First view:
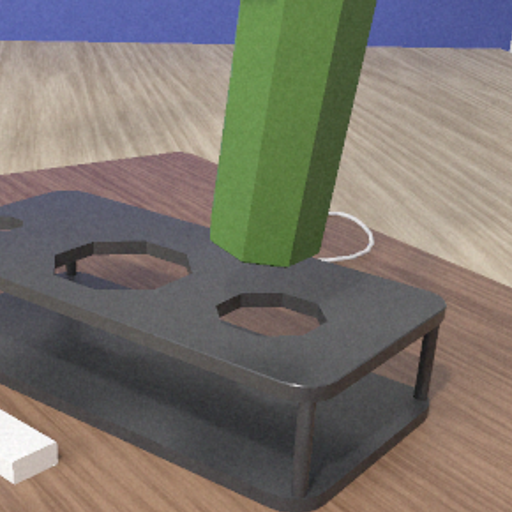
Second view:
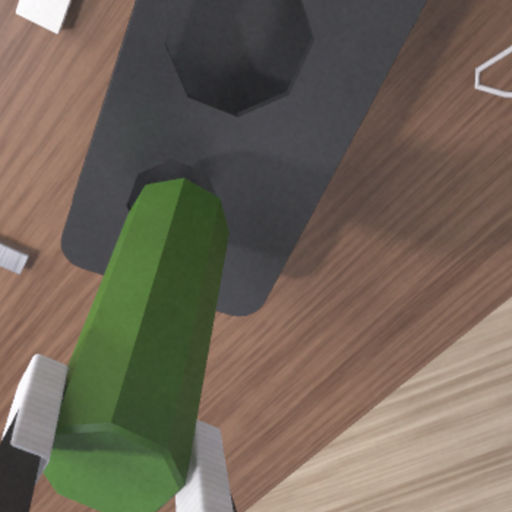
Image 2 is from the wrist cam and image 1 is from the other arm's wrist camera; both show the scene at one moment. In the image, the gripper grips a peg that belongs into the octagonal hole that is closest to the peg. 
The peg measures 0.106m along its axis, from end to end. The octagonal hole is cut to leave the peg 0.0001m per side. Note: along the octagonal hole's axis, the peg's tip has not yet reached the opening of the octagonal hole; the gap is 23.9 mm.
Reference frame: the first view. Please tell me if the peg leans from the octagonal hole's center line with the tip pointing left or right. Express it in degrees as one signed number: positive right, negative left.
-6

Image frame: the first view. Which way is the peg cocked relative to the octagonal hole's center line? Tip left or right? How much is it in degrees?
6° left

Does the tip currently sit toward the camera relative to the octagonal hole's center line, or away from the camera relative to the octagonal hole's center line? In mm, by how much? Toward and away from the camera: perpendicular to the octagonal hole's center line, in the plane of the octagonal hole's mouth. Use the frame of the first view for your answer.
3 mm away

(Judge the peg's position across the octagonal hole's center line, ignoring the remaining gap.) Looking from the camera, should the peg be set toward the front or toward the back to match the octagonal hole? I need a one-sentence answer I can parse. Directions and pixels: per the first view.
It should be set toward the front.

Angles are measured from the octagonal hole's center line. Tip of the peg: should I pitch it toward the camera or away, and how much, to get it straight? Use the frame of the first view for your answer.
Toward, 12°

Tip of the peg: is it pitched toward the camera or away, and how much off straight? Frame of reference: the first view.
Away, 12°
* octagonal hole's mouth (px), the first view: [270, 313]
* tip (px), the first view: [263, 237]
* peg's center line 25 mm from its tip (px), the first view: [277, 163]
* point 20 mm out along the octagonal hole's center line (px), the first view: [275, 253]
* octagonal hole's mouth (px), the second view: [173, 204]
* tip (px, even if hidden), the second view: [179, 220]
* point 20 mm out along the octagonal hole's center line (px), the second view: [174, 227]
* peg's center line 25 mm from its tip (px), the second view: [167, 263]
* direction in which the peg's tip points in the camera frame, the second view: [0.14, -0.65, 0.75]
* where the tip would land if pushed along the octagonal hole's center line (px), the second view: [178, 194]
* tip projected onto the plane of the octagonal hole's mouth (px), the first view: [259, 309]
